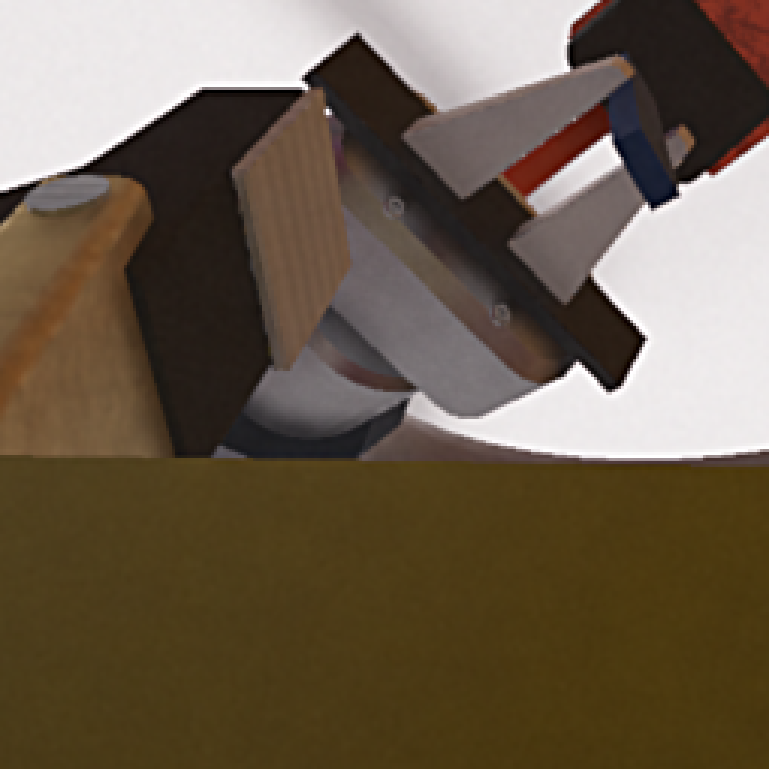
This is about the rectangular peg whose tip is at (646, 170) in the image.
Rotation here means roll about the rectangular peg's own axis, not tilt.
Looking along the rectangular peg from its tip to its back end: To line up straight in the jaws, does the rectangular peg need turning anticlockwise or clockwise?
Anticlockwise
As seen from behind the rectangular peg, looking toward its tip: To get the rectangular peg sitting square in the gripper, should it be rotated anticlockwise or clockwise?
Clockwise
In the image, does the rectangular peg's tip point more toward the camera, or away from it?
Toward
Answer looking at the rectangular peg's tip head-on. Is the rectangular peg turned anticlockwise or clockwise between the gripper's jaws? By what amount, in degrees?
Clockwise, 12°
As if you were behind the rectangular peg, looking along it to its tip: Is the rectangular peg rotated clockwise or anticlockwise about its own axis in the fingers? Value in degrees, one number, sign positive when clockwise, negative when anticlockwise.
-12
